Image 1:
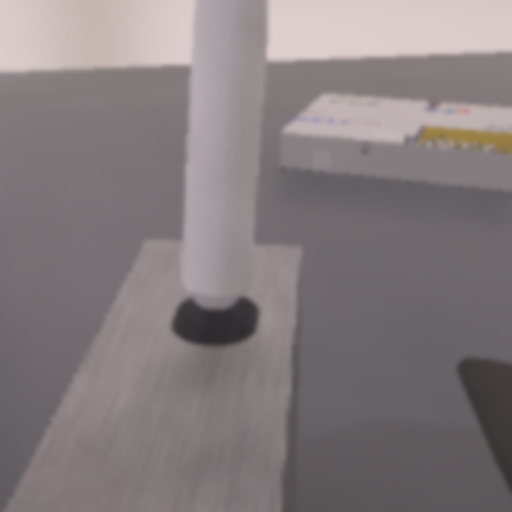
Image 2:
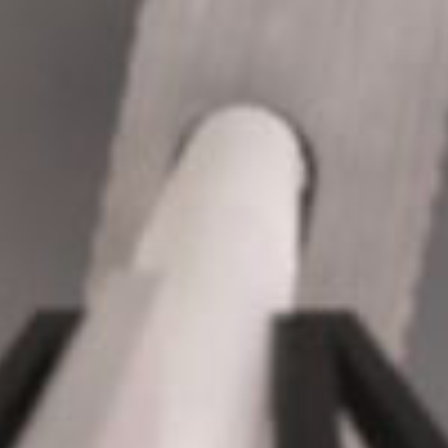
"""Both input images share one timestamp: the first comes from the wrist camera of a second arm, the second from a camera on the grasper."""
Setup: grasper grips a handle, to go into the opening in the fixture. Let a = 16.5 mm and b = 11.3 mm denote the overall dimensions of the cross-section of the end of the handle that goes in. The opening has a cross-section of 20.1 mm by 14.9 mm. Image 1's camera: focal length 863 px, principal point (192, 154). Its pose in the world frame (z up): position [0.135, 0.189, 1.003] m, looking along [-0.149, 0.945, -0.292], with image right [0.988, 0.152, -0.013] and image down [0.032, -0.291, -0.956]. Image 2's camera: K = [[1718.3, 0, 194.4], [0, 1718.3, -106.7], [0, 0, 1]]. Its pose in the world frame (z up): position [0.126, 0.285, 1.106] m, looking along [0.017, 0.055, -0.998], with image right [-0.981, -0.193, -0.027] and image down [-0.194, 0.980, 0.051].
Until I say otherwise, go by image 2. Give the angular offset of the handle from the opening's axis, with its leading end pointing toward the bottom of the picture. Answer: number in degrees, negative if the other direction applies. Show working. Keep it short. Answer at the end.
Leading end at (245, 181)
50 mm back along its center line: (204, 327)
If it were straight, that would be at (246, 336)
The difference has a component of 8.2 px toward the top of the picture
At about 14.07 px/mm, that's 8.2 / 14.07 = 0.6 mm
Its rear end leans asin(0.6 / 50) = 1° that way, so its leading end points toward the bottom of the picture
Final answer: +1
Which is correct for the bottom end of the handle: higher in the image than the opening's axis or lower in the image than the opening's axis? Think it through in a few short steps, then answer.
Leading end at (245, 181), opening at (239, 199)
Gap along the axis ≈ 5.9 mm
Pushed straight in, it lands at (244, 168)
Its miss has a component of 31.3 px toward the top of the picture
Scale that way ≈ 9.65 px/mm
Offset = 31.3 / 9.65 = 3.2 mm
Final answer: higher
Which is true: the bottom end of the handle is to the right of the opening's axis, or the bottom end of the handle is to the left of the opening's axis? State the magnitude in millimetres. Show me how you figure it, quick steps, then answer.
Leading end at (245, 181), opening at (239, 199)
Gap along the axis ≈ 5.9 mm
Pushed straight in, it lands at (244, 168)
Its miss has a component of 5.3 px to the right
Scale that way ≈ 9.75 px/mm
Offset = 5.3 / 9.75 = 0.5 mm
Final answer: 0.5 mm right
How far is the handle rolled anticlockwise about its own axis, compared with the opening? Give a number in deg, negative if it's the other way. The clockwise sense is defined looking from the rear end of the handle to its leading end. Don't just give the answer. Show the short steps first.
Across its leading end, its midline runs from (210, 179) to (279, 182)
Matched to the opening, that would run from (211, 174) to (278, 188)
So it's rolled about 10° anticlockwise
Final answer: +10
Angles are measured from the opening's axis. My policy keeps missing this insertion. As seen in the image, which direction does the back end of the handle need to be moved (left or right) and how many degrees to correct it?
Right, 3 degrees
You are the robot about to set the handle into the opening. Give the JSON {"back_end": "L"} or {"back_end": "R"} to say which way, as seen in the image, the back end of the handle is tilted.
{"back_end": "L"}
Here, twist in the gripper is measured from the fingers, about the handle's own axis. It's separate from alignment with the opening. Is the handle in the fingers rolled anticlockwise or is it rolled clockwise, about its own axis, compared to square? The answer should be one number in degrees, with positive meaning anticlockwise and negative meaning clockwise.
-2
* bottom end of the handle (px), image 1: (214, 295)
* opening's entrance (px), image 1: (216, 317)
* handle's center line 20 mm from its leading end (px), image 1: (220, 184)
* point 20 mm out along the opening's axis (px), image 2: (239, 250)
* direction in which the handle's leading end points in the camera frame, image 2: [0.09, -0.04, 1.00]
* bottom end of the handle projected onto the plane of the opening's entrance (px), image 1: (214, 326)
